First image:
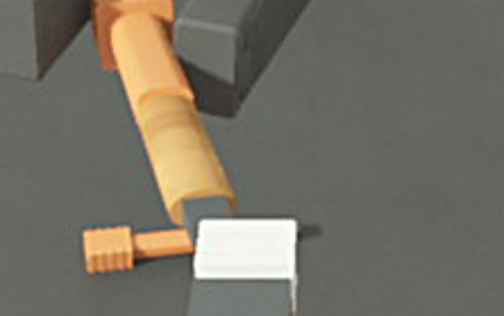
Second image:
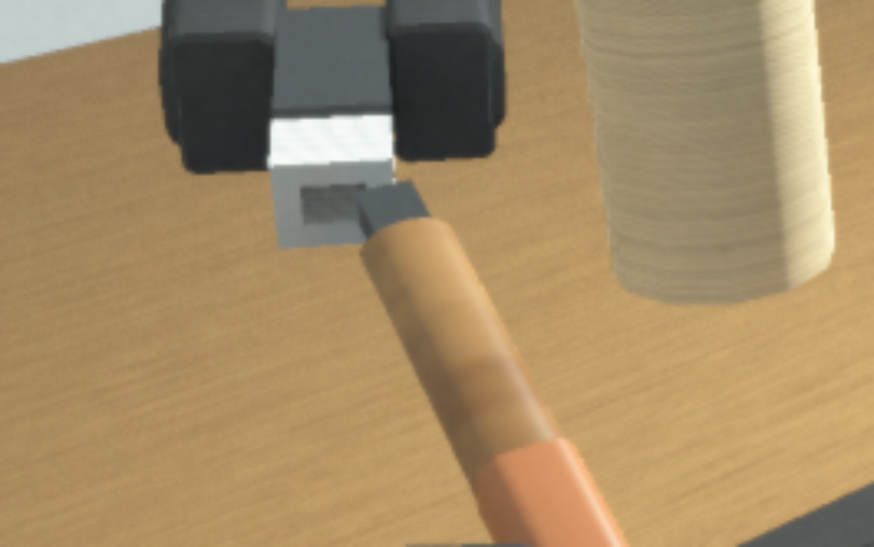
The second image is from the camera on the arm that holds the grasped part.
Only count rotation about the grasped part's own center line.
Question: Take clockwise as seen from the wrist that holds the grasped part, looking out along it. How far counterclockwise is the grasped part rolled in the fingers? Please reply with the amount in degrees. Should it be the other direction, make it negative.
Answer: -8

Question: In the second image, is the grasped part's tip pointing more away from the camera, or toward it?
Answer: away

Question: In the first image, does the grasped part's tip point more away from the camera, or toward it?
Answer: toward
